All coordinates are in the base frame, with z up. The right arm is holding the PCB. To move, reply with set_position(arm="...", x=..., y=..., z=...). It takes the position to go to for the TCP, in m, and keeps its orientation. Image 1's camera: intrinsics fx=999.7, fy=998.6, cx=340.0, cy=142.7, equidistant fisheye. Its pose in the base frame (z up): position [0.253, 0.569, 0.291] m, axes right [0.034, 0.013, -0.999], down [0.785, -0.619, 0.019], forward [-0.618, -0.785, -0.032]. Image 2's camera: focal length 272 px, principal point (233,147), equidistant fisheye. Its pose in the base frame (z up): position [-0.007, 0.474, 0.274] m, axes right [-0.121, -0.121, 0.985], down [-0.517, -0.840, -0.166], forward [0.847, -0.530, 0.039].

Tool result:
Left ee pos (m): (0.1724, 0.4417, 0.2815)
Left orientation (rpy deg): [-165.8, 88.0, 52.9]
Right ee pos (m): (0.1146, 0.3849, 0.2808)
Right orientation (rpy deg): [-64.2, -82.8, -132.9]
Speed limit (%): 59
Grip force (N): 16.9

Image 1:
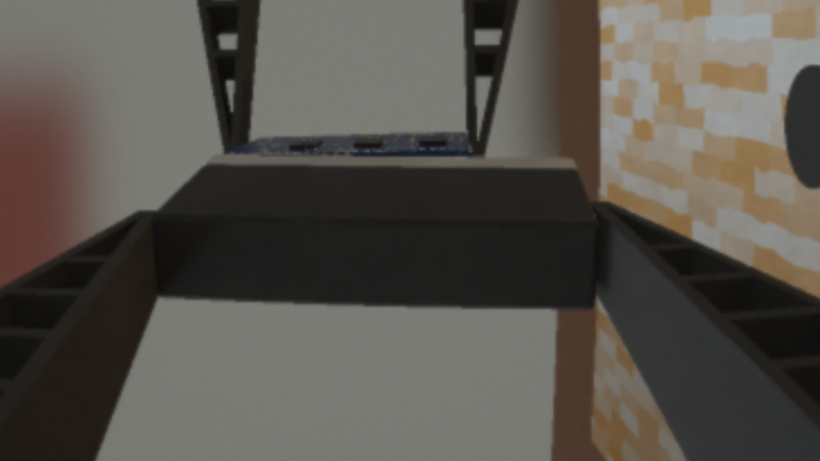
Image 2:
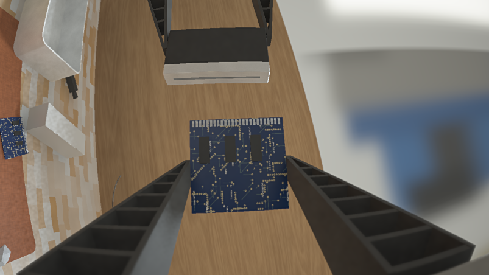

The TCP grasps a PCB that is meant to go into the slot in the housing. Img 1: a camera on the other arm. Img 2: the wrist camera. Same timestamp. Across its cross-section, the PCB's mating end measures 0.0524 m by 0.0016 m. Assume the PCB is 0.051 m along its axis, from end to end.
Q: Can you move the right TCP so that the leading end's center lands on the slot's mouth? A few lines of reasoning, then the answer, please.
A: Now at (0.1146, 0.3849, 0.2808)
Move by (0.0225, 0.0187, -0.0072)
x: 0.1146 + 0.0225 = 0.1371
y: 0.3849 + 0.0187 = 0.4036
z: 0.2808 - 0.0072 = 0.2736
So: set_position(arm="right", x=0.1371, y=0.4036, z=0.2736)
